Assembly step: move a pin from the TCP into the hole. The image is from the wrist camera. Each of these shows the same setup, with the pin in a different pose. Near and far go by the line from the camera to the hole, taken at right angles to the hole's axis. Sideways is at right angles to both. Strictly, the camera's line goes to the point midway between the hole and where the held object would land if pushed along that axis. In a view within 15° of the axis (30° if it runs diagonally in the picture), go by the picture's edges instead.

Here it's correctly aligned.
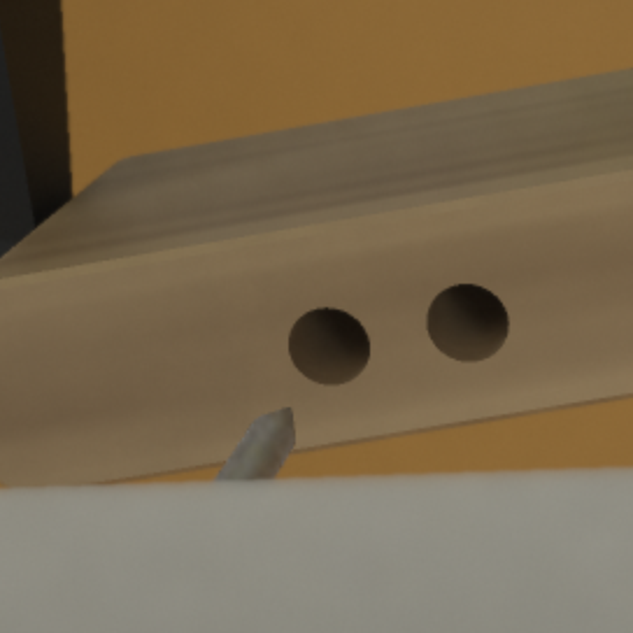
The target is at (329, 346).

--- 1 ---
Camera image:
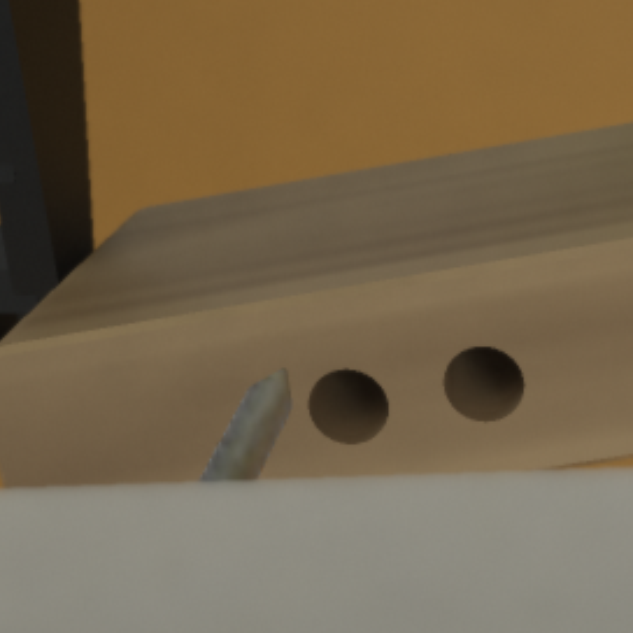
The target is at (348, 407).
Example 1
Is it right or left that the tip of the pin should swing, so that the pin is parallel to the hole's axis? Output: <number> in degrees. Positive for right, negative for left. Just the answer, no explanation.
3
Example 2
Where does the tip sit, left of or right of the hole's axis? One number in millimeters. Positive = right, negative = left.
-3.7
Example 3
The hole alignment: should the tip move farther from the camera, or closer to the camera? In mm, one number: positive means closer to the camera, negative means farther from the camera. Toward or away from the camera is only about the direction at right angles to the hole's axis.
-5.1

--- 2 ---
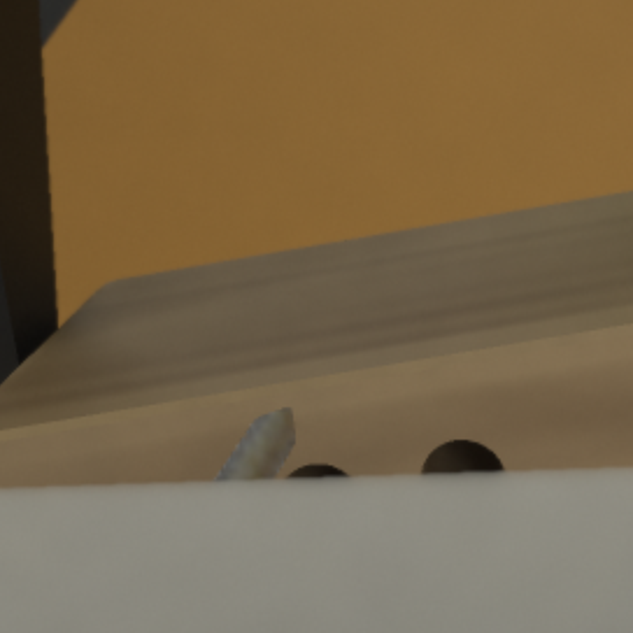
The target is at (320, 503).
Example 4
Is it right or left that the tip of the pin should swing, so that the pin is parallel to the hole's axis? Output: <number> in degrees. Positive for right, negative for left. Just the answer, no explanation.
0
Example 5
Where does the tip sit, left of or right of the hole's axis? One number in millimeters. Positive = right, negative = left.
-3.7
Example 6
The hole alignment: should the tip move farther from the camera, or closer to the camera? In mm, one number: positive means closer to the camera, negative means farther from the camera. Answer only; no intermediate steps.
-5.4

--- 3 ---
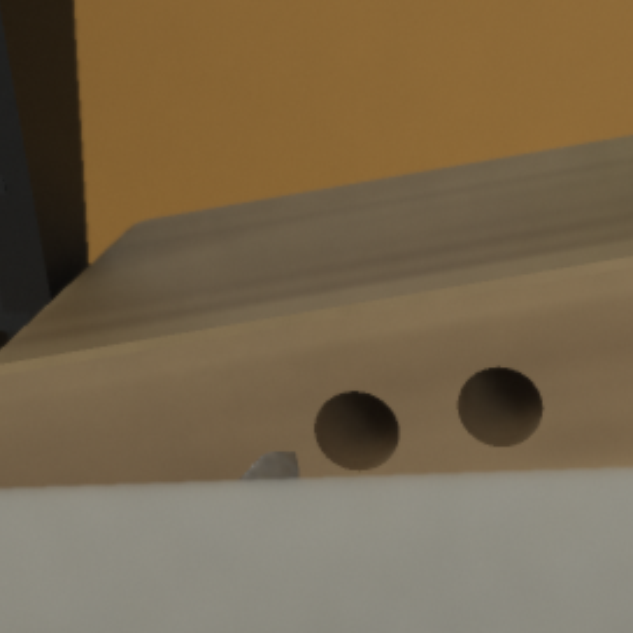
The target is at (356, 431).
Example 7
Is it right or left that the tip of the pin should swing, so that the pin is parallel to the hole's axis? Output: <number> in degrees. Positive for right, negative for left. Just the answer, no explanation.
-3
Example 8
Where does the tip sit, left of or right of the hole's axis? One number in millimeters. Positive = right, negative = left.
-2.2

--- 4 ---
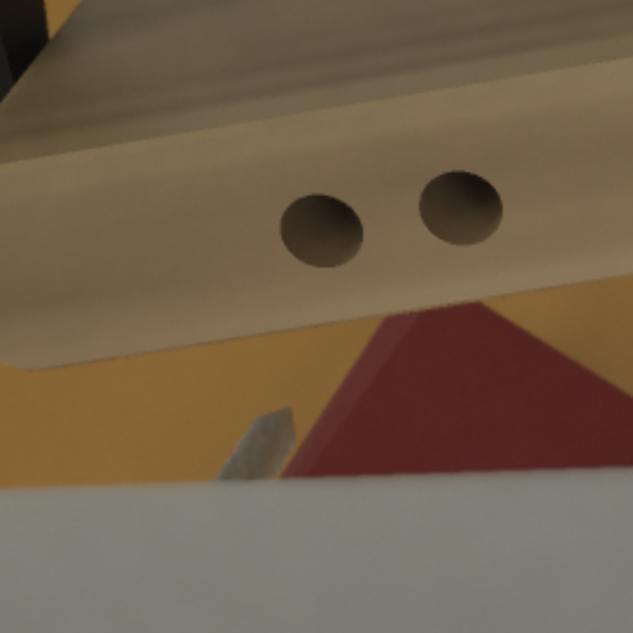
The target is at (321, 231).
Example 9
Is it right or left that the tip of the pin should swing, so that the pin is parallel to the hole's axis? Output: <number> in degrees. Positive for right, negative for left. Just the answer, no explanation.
-5
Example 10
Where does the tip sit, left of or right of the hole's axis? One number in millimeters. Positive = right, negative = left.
1.8
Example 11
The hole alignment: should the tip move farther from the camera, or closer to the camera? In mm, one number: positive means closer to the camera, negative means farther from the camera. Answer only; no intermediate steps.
3.8

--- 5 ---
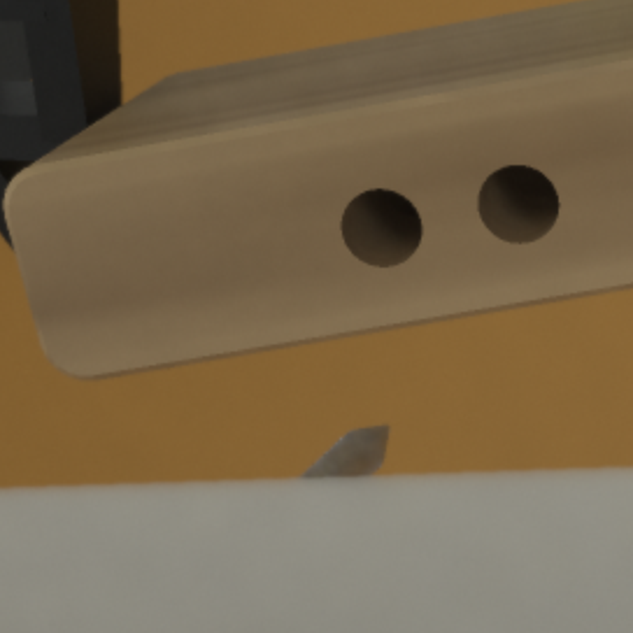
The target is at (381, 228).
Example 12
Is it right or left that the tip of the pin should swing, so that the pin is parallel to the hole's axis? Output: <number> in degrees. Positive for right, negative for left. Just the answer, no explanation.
-9
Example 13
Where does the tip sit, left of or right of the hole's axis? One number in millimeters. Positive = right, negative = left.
2.4
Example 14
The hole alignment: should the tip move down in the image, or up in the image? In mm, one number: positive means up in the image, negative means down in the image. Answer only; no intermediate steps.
6.7
